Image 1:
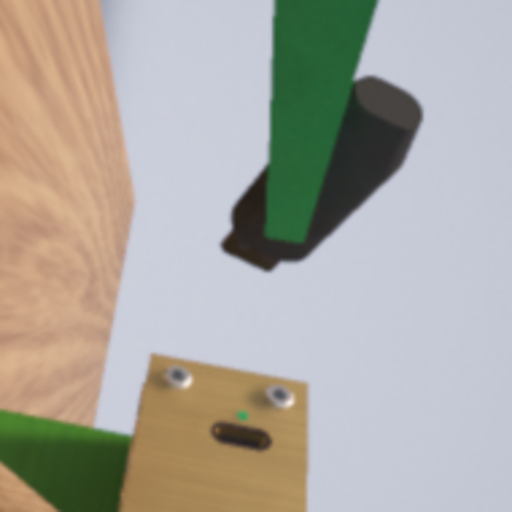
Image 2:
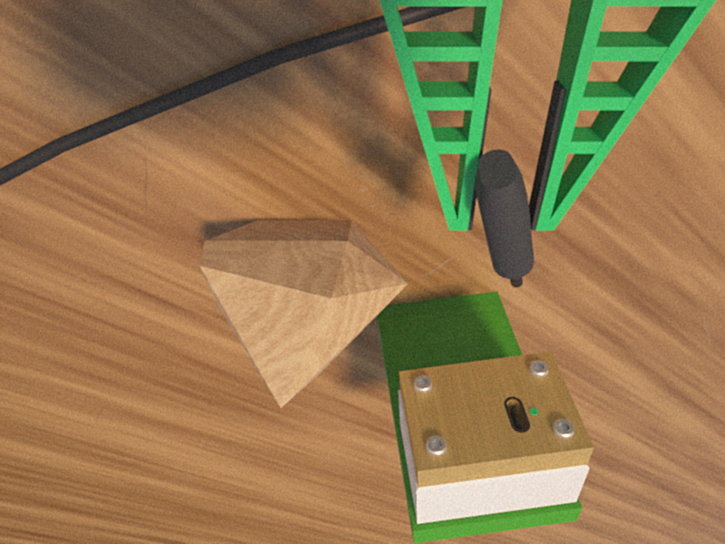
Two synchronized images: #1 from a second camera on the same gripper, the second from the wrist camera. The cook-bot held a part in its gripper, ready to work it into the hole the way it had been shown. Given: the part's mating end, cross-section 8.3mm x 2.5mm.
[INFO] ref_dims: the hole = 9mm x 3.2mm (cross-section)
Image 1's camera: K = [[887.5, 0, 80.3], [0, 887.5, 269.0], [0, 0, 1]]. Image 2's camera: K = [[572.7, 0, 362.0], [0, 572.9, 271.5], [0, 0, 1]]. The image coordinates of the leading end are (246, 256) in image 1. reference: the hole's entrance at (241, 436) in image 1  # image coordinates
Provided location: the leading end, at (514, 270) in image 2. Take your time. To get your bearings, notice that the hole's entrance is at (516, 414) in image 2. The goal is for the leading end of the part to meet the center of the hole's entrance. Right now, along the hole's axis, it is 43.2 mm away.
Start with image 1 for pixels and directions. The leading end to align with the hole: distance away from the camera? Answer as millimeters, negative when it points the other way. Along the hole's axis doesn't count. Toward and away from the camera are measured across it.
4.1
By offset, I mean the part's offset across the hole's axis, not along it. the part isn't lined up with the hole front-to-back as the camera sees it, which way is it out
forward, toward the camera
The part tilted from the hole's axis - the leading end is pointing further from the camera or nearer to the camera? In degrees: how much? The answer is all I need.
13 degrees further
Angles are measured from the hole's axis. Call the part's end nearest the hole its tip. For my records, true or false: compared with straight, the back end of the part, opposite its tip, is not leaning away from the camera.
True
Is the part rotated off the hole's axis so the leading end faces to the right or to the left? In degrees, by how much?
17 degrees left
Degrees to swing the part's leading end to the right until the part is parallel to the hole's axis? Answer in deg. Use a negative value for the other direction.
17
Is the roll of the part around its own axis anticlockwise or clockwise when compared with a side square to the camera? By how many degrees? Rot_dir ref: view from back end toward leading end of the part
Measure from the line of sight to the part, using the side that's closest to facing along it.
21 degrees anticlockwise
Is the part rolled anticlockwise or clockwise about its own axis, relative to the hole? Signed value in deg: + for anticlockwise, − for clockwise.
-6
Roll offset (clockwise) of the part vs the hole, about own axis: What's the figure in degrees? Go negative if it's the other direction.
6
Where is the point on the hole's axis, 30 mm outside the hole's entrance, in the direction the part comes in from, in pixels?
(280, 317)
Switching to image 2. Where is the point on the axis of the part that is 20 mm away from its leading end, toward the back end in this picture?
(505, 218)
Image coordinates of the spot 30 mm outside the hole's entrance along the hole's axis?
(531, 336)
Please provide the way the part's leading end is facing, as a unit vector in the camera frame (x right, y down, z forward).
[0.30, 0.47, 0.83]
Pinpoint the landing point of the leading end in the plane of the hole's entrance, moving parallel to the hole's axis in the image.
(496, 391)
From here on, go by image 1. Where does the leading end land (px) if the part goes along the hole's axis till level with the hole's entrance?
(196, 441)
